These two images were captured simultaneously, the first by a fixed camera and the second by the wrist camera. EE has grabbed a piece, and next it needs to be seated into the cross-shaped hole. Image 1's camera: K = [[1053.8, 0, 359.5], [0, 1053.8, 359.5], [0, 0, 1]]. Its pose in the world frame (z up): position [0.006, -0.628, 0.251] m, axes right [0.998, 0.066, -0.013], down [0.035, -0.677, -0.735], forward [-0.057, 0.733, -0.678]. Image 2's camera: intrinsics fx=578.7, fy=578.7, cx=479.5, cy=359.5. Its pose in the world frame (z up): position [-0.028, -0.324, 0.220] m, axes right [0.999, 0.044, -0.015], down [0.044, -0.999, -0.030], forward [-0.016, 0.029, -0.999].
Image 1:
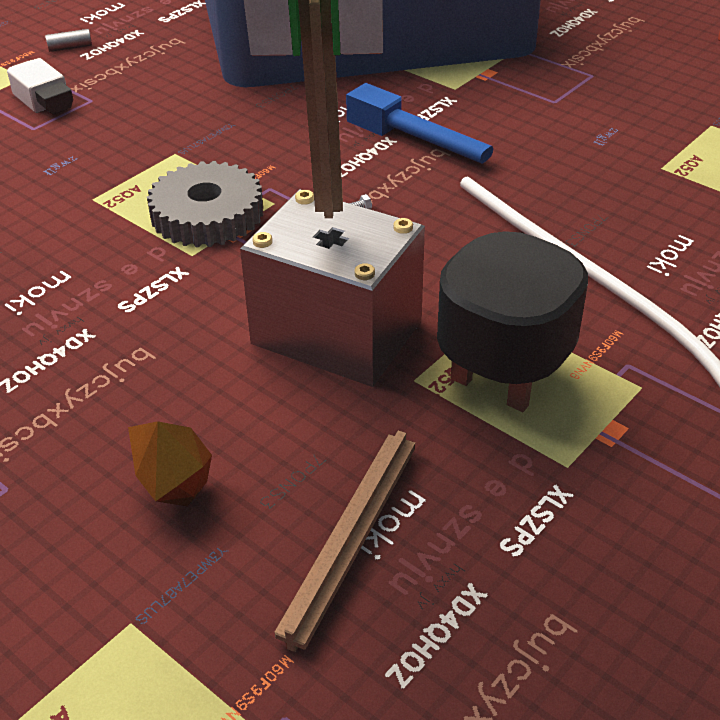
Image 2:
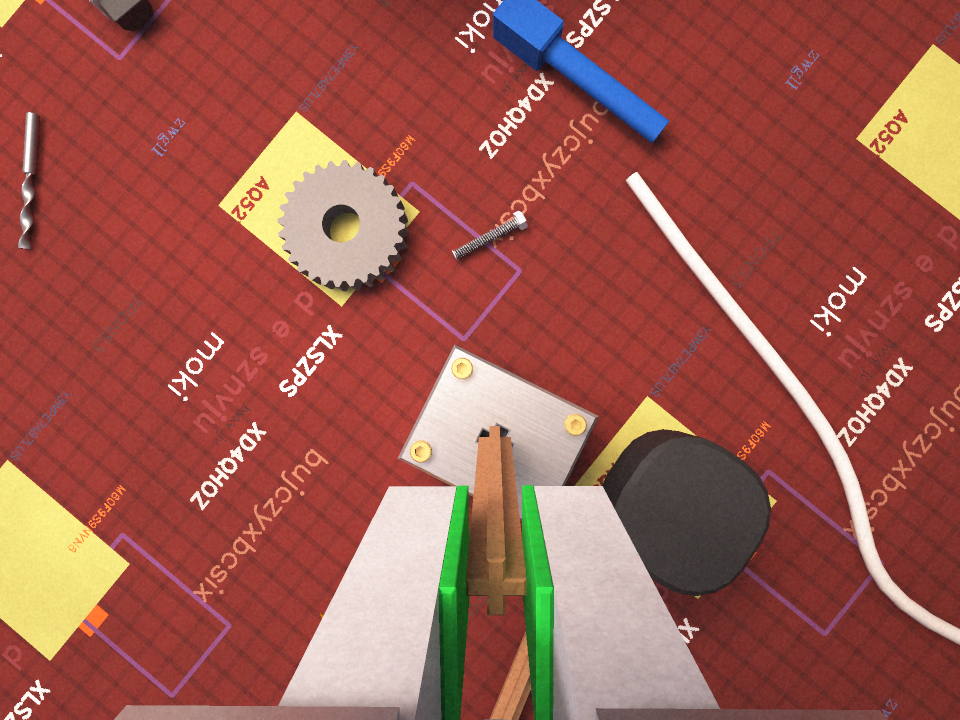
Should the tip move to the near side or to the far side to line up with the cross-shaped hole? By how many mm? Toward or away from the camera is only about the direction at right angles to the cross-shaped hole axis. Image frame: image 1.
2 mm to the near side
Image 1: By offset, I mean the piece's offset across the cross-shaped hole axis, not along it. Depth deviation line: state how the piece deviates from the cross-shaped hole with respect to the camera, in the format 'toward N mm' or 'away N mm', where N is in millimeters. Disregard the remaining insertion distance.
away 2 mm
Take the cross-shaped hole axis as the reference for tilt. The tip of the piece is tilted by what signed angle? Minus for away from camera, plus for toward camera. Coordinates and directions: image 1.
-9°
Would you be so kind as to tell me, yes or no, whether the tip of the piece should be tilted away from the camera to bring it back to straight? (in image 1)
No
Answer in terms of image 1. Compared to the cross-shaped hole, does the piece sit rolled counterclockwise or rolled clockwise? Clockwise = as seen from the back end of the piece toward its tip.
Counterclockwise
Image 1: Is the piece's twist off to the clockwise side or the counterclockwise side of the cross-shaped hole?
counterclockwise
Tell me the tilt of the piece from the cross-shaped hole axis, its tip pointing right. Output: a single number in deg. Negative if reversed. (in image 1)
1
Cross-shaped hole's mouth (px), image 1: (330, 237)
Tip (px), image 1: (329, 209)
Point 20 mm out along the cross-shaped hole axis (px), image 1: (328, 186)
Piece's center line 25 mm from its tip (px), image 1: (325, 151)
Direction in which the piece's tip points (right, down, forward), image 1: [0.02, 0.61, 0.79]
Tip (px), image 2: (494, 441)
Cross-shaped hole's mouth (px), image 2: (495, 443)
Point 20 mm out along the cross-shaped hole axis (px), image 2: (496, 451)
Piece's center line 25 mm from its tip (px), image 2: (495, 469)
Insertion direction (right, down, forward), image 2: [0.01, 0.03, 1.00]
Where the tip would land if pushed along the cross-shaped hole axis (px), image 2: (494, 437)
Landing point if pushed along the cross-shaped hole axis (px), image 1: (330, 234)
